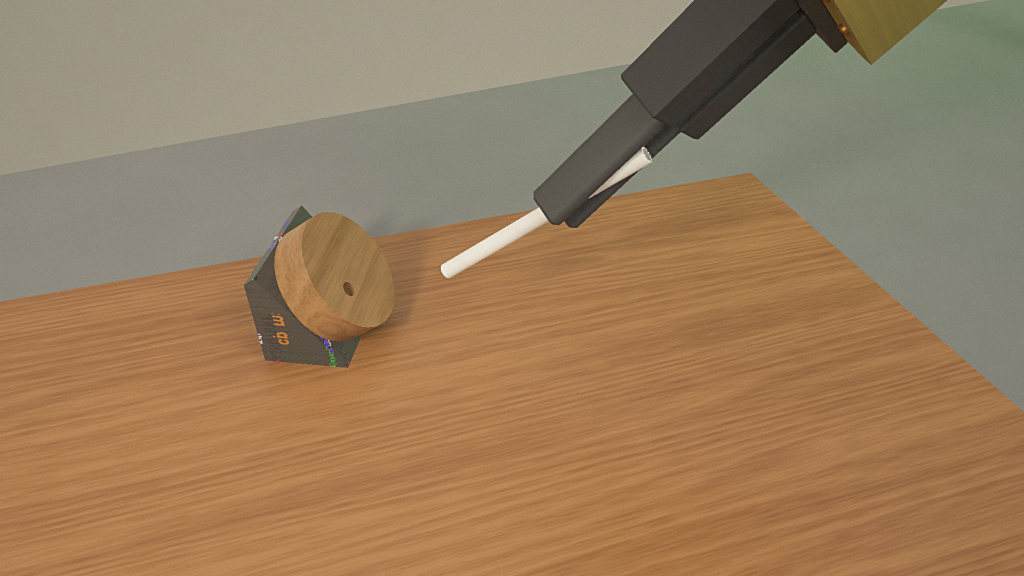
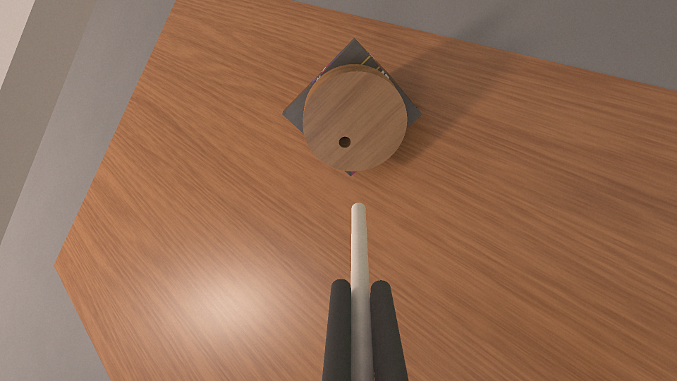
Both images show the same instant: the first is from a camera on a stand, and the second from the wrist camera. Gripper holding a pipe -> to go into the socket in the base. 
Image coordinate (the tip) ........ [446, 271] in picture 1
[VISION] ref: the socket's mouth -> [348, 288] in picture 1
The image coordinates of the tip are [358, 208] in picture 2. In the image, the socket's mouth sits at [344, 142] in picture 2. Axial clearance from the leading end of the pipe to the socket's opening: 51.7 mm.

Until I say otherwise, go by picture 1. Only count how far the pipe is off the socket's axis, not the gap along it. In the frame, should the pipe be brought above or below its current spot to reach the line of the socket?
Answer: Above
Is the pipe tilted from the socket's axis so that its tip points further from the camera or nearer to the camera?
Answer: further
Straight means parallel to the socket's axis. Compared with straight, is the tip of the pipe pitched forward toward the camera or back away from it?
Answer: The tip is pitched back away from the camera.
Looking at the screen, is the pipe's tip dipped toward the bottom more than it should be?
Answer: Yes
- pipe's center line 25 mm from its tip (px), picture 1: [488, 246]
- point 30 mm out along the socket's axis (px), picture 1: [395, 262]
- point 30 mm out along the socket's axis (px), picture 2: [348, 164]
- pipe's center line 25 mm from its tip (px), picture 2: [359, 239]
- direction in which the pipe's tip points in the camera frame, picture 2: [0.04, -0.49, 0.87]
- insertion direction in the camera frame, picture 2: [-0.04, -0.50, 0.86]
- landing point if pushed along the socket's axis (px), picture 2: [351, 162]
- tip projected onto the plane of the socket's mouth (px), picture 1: [362, 315]
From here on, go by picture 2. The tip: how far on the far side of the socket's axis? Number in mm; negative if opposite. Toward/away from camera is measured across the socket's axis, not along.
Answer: 14.0
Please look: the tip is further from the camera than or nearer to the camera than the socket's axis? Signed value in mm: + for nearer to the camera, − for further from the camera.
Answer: -14.0
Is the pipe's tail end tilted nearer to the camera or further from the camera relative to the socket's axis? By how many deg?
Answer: 1 degree nearer
